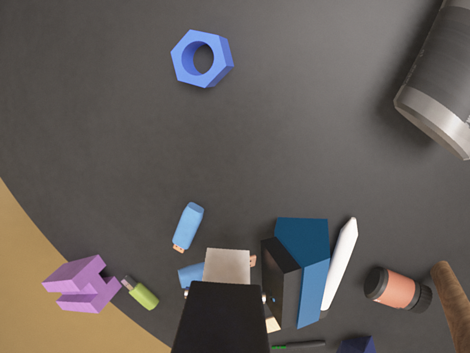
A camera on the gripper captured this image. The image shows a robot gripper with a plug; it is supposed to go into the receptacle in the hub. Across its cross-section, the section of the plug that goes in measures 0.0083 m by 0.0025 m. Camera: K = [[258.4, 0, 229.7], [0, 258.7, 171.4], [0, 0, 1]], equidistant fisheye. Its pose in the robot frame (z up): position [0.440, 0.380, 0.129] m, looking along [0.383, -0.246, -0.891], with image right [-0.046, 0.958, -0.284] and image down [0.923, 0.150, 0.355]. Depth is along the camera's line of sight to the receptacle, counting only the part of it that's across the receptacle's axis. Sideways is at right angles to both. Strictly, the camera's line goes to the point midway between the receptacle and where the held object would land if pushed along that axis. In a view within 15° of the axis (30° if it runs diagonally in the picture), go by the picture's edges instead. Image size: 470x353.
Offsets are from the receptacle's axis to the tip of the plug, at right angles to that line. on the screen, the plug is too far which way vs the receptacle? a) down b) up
b
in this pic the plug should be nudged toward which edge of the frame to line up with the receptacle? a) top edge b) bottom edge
b
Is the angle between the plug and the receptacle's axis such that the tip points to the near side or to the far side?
far side
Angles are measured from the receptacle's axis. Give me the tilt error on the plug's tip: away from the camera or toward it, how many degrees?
Away from the camera, 7°
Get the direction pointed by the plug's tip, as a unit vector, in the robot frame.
[-0.04, 0.79, -0.62]
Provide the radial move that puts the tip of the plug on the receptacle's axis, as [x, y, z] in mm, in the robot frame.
[15.8, 8.9, 10.3]
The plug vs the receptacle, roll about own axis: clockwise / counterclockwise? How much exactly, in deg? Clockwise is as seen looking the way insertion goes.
Unclear from this view: probably between 34° clockwise and 3° clockwise. I'd look again from closer, or from another side.
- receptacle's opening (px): (270, 294)
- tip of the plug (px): (254, 260)
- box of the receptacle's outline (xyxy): [269, 288, 271, 300]
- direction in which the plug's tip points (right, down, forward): [0.93, -0.14, 0.34]
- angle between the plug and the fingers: 66°
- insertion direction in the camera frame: [0.96, -0.18, 0.23]
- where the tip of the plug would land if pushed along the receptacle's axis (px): (261, 258)
